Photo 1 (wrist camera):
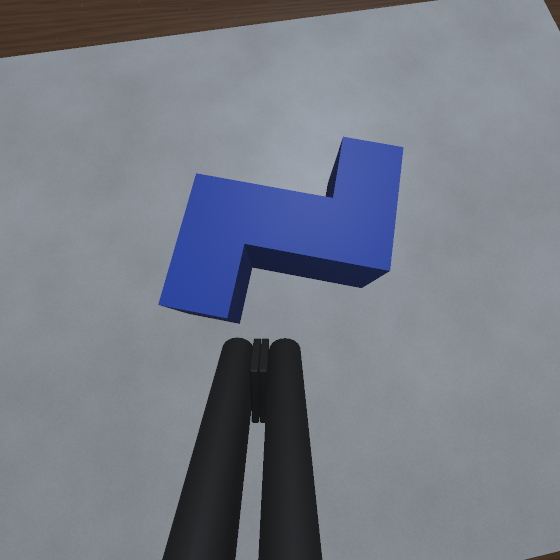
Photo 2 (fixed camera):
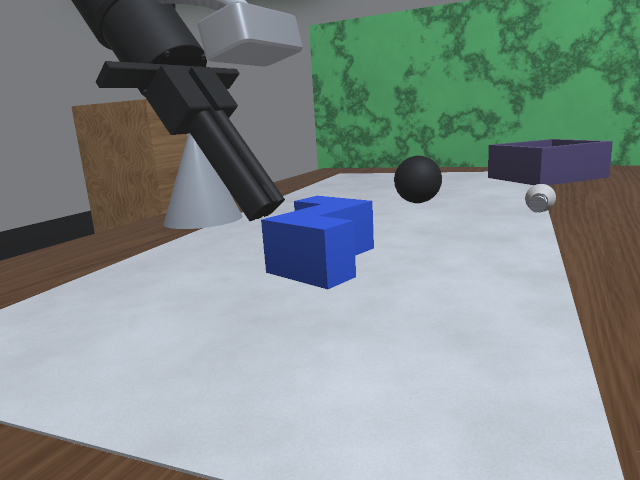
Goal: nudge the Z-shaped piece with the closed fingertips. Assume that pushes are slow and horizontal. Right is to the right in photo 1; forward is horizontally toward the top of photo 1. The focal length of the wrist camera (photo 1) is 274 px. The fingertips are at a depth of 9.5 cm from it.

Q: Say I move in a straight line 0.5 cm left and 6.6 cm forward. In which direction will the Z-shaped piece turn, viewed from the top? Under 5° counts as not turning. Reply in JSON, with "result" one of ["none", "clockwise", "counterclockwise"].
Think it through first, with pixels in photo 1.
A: The push goes from (261, 363) to (250, 191).
In photo 1, it goes mostly up.
The center of mass is at (287, 236). Projected to the push's height, it's at (289, 225).
The push's line passes left of the center of mass.
Pushing up, left of the center of mass, turns it clockwise.
Answer: {"result": "clockwise"}

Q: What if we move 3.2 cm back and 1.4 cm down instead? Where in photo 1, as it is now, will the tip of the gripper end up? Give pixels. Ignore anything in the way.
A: (262, 450)
